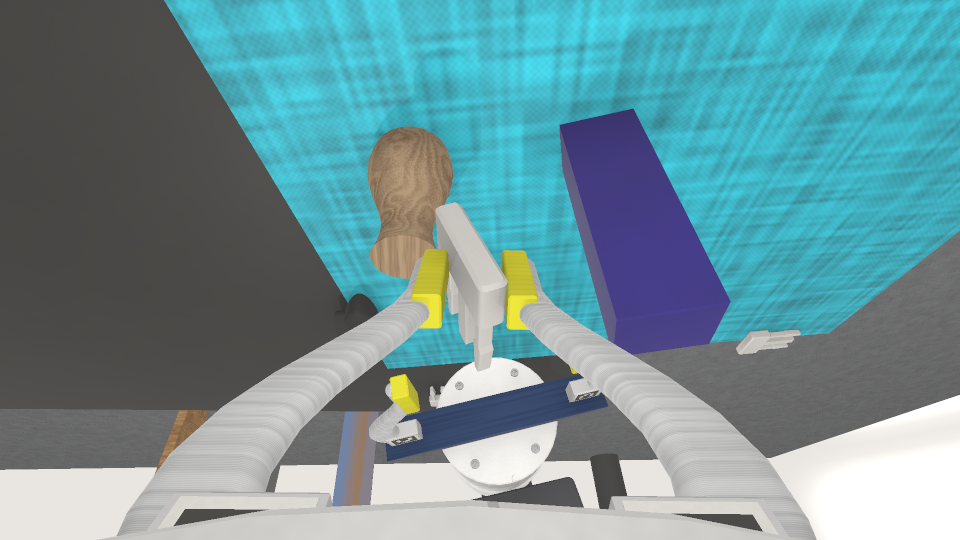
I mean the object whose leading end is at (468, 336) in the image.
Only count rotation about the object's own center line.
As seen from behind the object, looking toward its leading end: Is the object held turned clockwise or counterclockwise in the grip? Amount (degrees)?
Counterclockwise, 23°

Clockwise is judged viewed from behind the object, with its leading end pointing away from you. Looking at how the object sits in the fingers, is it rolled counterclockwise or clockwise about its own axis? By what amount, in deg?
Counterclockwise, 23°
